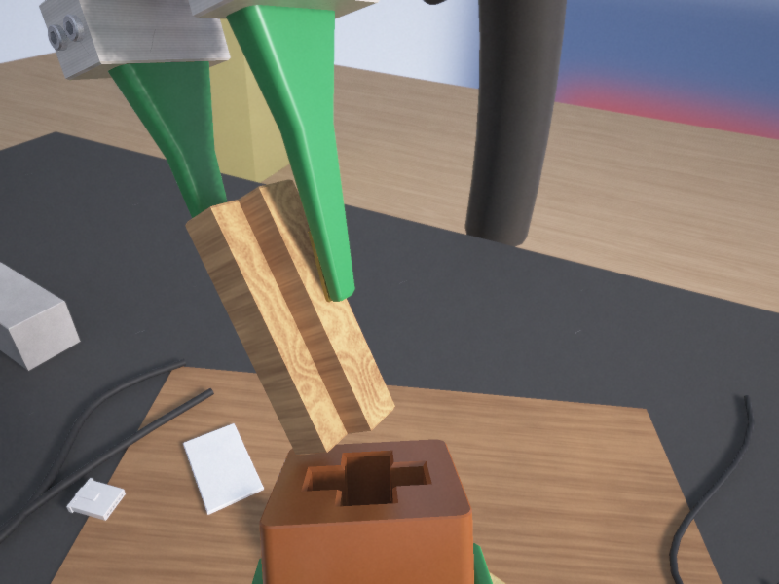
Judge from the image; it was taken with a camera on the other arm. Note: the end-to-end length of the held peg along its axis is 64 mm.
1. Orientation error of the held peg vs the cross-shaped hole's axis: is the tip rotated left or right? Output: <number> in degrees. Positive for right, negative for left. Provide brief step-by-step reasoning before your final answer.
Tip at (345, 425)
50 mm back along its center line: (265, 254)
If it were straight, that would be at (336, 238)
The difference has a component of 71.4 px left
At about 3.89 px/mm, that's 71.4 / 3.89 = 18.4 mm
Its rear end leans asin(18.4 / 50) = 22° that way, so its tip points right
So: 22
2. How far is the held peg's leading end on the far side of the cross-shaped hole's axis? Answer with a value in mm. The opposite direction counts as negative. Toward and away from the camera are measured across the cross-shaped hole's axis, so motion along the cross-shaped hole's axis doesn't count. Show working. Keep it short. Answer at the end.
Tip at (345, 425), cross-shaped hole at (367, 475)
Gap along the axis ≈ 8.3 mm
Pushed straight in, it lands at (346, 455)
Its miss has a component of 21.4 px away from the camera
Scale that way ≈ 1.56 px/mm
Offset = 21.4 / 1.56 = 13.7 mm
So: 13.7
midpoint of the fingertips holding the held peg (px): (286, 296)
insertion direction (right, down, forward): [0.04, 1.00, 0.08]
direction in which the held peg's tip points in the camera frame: [0.40, 0.91, 0.11]
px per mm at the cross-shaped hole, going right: 4.1
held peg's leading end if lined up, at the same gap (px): (365, 442)
